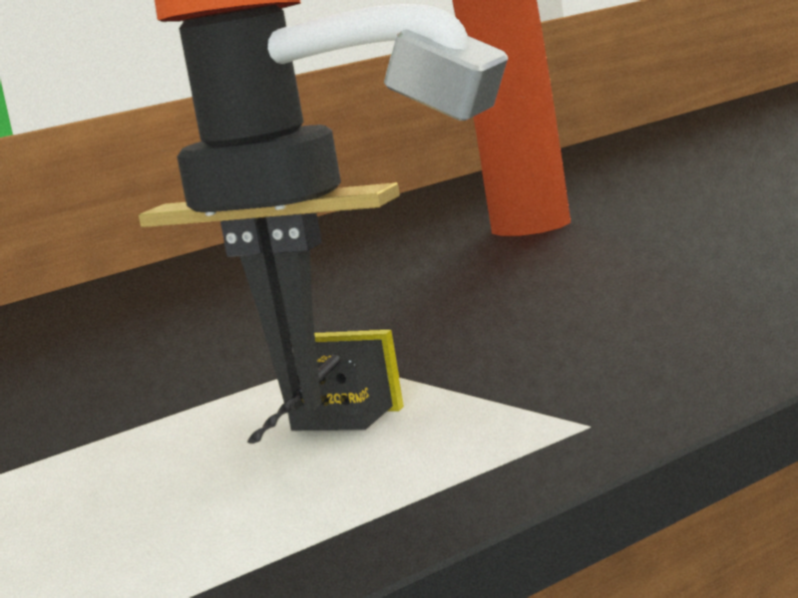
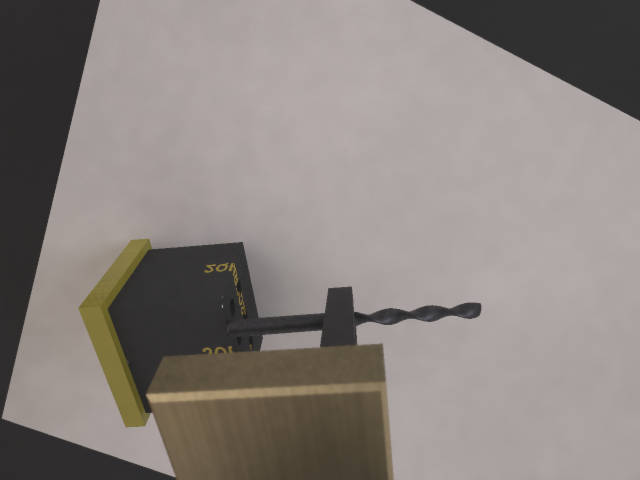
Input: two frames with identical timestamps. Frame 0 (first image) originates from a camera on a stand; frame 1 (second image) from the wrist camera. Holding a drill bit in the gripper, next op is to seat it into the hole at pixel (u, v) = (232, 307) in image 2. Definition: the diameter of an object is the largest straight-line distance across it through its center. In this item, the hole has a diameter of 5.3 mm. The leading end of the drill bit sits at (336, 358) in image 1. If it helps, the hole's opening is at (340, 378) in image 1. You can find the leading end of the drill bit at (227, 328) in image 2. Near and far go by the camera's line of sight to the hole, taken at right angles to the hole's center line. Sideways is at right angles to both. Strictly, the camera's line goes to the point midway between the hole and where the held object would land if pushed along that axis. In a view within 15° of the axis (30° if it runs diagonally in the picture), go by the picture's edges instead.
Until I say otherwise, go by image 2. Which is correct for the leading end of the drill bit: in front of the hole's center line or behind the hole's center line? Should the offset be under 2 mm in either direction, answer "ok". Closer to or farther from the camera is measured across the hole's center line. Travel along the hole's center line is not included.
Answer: in front
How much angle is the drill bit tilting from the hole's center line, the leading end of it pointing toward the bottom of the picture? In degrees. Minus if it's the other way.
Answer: 0
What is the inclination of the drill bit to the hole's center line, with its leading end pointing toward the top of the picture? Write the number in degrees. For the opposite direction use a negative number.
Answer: 0
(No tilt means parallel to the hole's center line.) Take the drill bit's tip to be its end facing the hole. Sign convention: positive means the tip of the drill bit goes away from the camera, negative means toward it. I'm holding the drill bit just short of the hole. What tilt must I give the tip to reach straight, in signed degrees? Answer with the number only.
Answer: 13
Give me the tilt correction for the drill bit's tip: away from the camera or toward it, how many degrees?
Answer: Away from the camera, 13°
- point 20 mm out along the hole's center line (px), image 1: (322, 393)
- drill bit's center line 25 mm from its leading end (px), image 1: (309, 385)
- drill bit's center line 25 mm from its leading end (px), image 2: (316, 322)
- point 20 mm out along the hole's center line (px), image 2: (299, 303)
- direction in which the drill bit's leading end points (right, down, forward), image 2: [-0.99, 0.06, -0.12]
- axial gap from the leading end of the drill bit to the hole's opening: 1 mm
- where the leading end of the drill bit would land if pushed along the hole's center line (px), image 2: (225, 328)
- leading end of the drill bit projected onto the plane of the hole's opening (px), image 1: (336, 358)
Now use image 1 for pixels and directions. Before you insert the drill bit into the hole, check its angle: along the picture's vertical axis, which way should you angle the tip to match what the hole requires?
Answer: Down
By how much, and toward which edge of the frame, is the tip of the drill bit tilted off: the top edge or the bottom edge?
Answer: 5° toward the top edge
